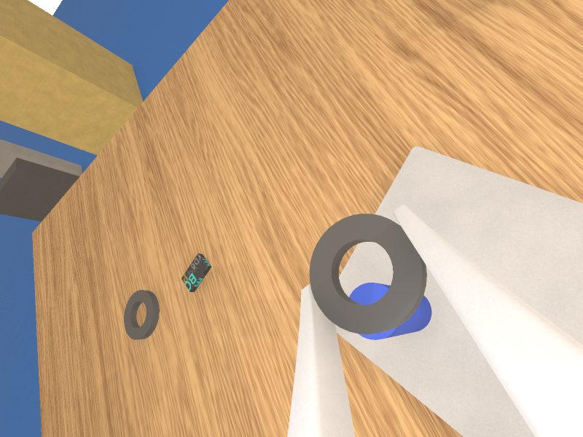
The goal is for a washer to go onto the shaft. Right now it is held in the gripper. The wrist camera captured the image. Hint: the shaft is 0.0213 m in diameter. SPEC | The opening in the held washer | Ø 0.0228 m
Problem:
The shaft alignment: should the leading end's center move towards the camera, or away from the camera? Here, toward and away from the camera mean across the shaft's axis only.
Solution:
away
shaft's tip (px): [372, 310]
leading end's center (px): [367, 272]
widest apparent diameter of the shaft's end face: 58 px
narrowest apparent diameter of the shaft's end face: 53 px
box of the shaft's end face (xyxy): [346, 282, 399, 339]
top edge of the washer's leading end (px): [370, 217]
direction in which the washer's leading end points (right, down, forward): [0.56, 0.20, 0.80]
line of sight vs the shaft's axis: 20°
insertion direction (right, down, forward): [0.55, 0.21, 0.81]
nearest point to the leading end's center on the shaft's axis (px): [361, 310]
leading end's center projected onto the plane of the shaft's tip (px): [377, 275]
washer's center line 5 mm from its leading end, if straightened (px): [361, 271]
